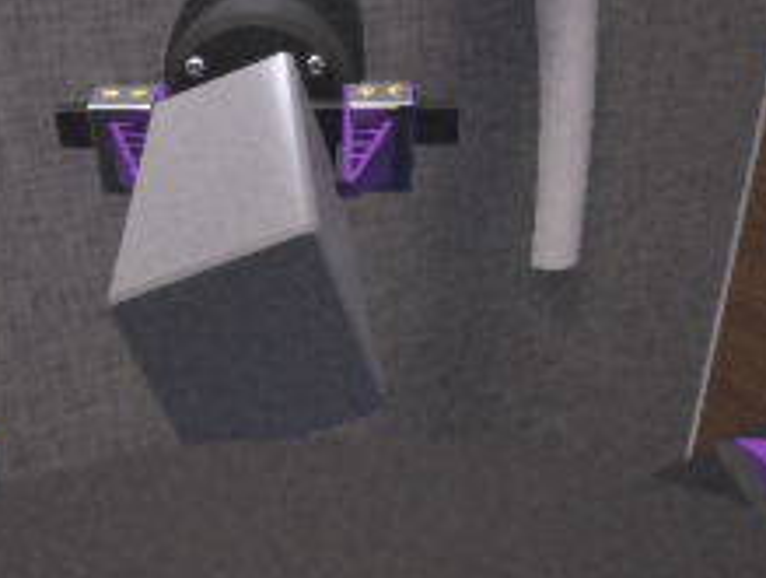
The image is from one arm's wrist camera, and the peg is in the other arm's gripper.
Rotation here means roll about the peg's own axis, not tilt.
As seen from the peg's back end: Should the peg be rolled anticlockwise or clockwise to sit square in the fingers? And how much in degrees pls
19° anticlockwise
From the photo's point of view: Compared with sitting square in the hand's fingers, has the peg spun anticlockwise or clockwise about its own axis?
Anticlockwise
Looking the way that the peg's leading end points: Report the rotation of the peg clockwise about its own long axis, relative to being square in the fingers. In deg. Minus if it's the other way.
19
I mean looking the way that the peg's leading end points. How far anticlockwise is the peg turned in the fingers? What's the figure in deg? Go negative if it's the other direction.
-19
